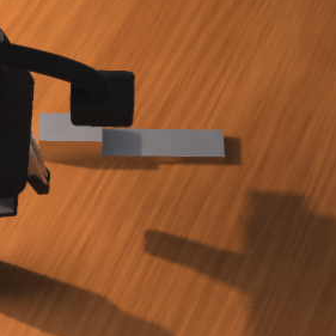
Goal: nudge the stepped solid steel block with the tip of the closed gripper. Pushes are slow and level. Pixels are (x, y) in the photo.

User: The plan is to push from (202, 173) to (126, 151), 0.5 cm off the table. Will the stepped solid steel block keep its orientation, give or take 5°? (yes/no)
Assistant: no
